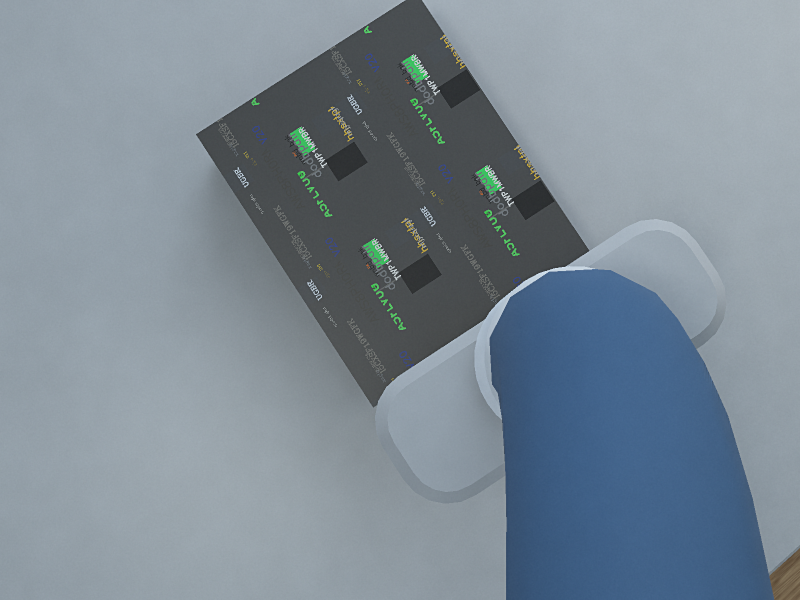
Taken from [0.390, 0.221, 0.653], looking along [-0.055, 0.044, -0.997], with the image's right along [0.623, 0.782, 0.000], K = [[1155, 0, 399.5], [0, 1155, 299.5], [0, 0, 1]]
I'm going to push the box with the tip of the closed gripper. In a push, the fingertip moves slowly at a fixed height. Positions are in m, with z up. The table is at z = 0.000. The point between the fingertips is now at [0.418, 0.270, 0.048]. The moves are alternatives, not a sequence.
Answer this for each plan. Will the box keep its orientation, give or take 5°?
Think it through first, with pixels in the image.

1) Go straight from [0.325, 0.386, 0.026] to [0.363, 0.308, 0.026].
Center of mass: [395, 206]
Path: [560, 102] to [492, 244]
Looking along the push, its line passes 0.056 m left of the center of mass.
Pushing on the left turns it clockwise.
Answer: No.

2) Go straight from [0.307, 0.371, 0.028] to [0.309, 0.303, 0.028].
Center of mass: [395, 206]
Path: [518, 92] to [425, 172]
Looking along the push, its line passes 0.004 m right of the center of mass.
That leaves almost no lever to turn it.
Answer: Yes.

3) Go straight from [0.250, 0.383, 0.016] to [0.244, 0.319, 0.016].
Center of mass: [395, 206]
Path: [469, 7] to [373, 69]
Looking along the push, its line passes 0.074 m right of the center of mass.
Pushing on the right turns it counterclockwise.
Answer: No.
